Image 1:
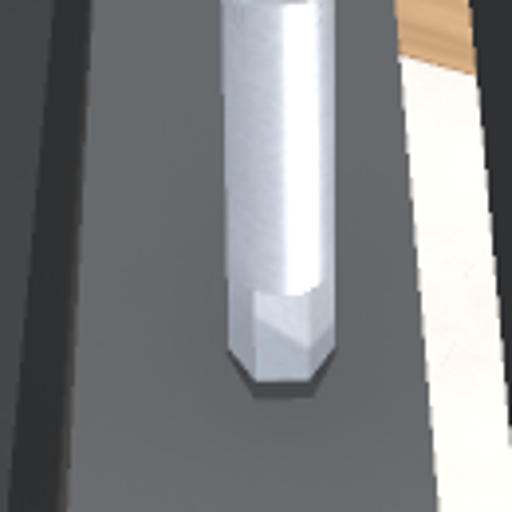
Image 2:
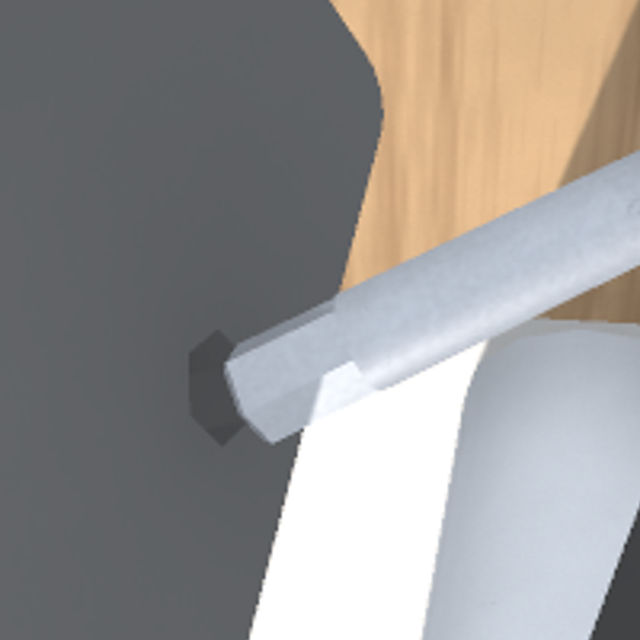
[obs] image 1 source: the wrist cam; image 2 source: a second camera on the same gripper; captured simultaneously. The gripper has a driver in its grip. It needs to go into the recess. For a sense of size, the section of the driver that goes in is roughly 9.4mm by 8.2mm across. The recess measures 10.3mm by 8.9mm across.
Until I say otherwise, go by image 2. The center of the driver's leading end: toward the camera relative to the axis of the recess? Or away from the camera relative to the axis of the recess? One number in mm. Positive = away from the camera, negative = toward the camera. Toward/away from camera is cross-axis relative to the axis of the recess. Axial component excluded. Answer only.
-1.2

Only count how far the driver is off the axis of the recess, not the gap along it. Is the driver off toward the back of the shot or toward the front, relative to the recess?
Toward the front

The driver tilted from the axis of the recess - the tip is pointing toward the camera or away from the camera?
Toward

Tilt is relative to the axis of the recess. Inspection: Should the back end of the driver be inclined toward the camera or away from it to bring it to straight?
The back end should be inclined 13° toward the camera.

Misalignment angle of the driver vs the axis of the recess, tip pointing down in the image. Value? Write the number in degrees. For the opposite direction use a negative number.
+14

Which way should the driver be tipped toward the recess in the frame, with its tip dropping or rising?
rising

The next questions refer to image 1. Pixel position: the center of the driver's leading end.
x=281, y=352

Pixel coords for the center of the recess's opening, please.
x=282, y=351

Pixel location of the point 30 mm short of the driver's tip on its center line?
x=278, y=60

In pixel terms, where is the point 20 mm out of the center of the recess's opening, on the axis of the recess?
x=281, y=223

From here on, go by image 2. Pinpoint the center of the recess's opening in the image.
x=220, y=387

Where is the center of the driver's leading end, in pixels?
x=248, y=396

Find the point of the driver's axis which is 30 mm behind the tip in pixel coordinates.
x=575, y=238

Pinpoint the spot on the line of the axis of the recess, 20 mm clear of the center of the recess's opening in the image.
x=439, y=338

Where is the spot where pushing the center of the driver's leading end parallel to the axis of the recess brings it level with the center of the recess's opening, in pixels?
x=214, y=404

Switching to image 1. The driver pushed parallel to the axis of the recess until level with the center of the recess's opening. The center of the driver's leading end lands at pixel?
x=282, y=370
